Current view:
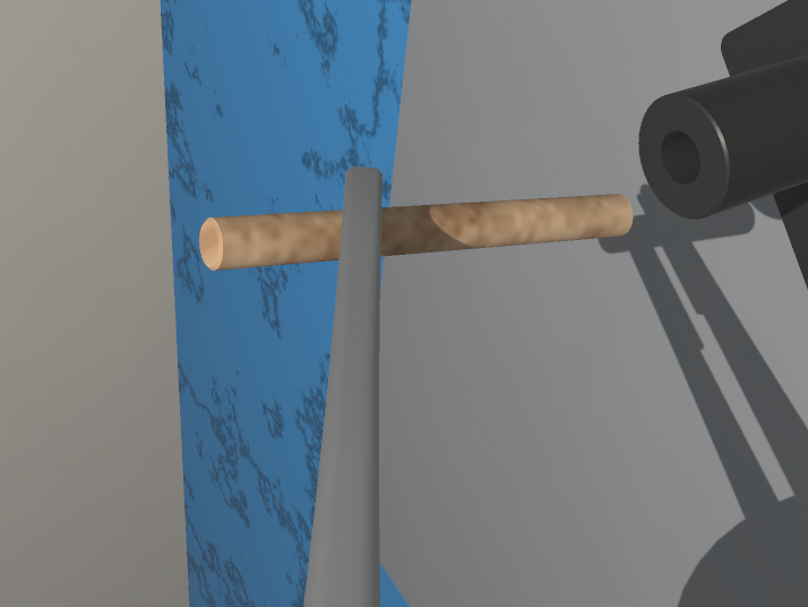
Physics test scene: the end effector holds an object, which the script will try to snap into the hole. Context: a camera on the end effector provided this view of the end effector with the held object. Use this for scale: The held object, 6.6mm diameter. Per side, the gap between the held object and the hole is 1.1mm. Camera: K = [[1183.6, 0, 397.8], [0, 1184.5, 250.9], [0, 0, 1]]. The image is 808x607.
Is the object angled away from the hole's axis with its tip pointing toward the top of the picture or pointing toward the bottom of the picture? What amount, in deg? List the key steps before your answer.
Tip at (620, 215)
50 mm back along its center line: (342, 234)
If it were straight, that would be at (338, 309)
The difference has a component of 69.2 px toward the top of the picture
At about 7.41 px/mm, that's 69.2 / 7.41 = 9.3 mm
Its rear end leans asin(9.3 / 50) = 11° that way, so its tip points toward the bottom of the picture
So: 11° down
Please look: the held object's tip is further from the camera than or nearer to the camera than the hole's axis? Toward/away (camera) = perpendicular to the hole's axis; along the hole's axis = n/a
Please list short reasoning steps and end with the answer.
Tip at (620, 215), hole at (680, 157)
Gap along the axis ≈ 12.0 mm
Pushed straight in, it lands at (677, 195)
Its miss has a component of 14.3 px further from the camera
Scale that way ≈ 4.17 px/mm
Offset = 14.3 / 4.17 = 3.4 mm
So: Further
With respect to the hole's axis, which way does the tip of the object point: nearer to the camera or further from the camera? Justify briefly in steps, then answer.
If it were straight, the object would be seen about 53° from end-on
It's seen about 47° from end-on
Its rear end leans 53 - 47 = 6° nearer to the camera, so its tip points further from the camera
So: Further
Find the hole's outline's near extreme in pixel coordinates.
(698, 151)
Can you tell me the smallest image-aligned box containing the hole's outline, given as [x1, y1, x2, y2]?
[661, 130, 700, 184]
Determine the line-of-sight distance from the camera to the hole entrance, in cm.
19.2 cm
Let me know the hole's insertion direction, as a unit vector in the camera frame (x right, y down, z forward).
[0.85, -0.27, 0.44]
